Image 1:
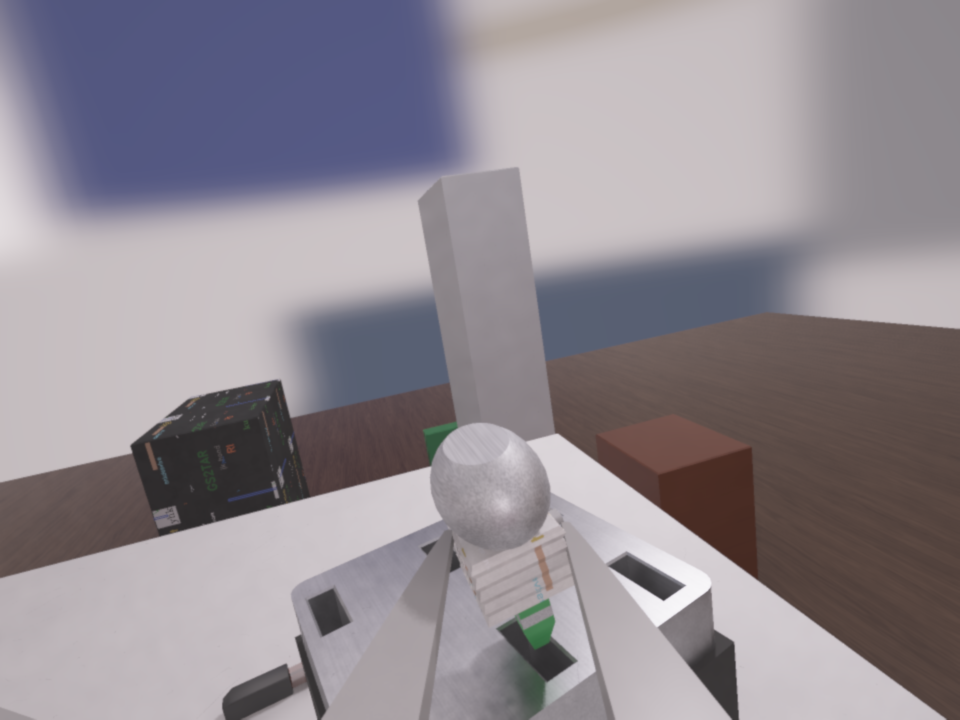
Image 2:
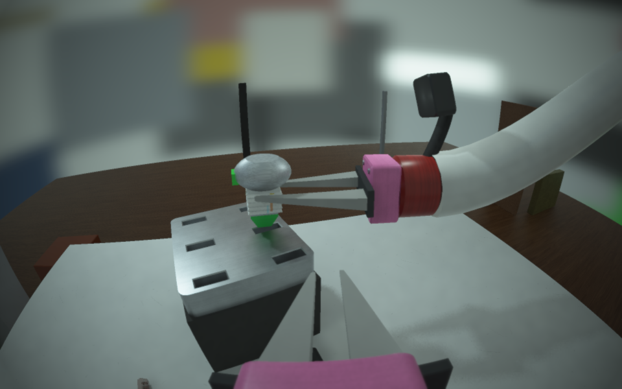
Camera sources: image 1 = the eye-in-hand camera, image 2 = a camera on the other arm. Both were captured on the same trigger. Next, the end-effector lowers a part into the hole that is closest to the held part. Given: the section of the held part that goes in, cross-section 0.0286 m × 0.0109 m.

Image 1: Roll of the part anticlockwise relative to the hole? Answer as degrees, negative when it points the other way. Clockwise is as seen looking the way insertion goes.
-14
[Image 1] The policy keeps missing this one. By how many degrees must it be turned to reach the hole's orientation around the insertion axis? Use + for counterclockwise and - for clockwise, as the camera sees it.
14°
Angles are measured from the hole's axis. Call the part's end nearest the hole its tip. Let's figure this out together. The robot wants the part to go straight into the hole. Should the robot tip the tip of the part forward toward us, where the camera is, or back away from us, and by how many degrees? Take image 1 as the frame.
Forward toward us, 4 degrees.
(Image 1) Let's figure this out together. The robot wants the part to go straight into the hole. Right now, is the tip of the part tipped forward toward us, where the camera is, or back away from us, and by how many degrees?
Back away from us, 4 degrees.
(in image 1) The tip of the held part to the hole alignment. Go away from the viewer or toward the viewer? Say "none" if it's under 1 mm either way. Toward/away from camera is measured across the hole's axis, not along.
toward
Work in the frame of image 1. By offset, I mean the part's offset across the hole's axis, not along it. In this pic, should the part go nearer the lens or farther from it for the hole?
Nearer
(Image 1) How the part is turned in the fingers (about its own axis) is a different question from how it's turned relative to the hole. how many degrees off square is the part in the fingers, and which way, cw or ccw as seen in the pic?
19° ccw
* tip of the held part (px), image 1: (533, 631)
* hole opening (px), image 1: (534, 643)
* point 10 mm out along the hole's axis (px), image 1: (530, 619)
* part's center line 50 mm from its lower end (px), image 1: (498, 516)
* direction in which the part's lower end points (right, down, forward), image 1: [0.27, 0.92, 0.28]
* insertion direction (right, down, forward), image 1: [0.16, 0.97, 0.21]
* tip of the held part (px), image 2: (264, 225)
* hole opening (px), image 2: (267, 227)
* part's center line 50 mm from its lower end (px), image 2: (262, 184)
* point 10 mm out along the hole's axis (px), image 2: (266, 219)
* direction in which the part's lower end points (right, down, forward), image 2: [-0.07, 0.87, 0.48]
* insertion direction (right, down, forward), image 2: [0.01, 0.92, 0.38]
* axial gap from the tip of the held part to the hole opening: 0.0026 m
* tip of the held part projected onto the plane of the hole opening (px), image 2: (264, 227)
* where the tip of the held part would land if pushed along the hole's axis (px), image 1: (534, 637)
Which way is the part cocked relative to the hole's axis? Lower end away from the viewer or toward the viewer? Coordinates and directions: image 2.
away
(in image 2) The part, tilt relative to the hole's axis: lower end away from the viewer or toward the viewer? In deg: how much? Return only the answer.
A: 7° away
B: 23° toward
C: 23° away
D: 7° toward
A
